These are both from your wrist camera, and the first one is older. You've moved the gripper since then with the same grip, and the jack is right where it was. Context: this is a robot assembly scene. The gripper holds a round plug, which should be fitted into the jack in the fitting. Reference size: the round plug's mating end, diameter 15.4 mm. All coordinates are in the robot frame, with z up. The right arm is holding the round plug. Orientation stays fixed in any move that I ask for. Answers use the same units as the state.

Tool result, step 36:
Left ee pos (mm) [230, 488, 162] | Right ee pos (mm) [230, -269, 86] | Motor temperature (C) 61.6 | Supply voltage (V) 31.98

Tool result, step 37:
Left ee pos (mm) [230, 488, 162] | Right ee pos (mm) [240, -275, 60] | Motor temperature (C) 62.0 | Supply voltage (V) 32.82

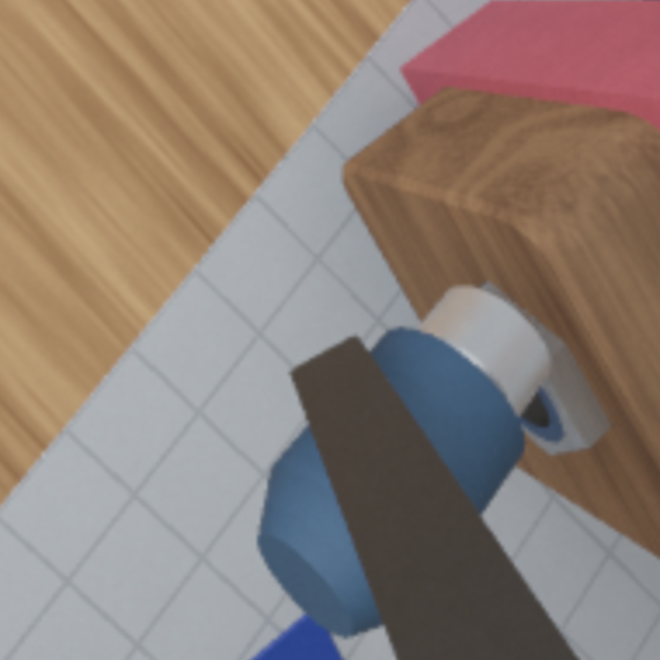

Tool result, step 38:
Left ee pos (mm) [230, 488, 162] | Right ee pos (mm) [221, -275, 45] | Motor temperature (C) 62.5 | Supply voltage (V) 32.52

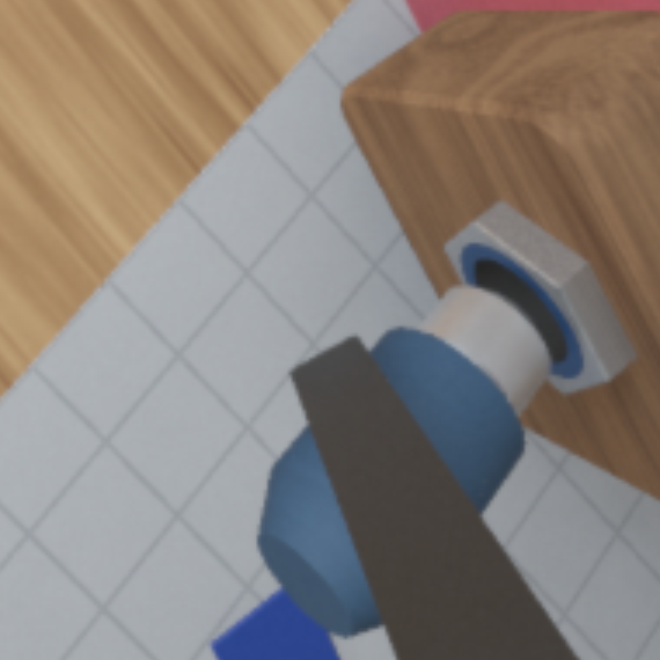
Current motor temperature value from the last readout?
62.5 C
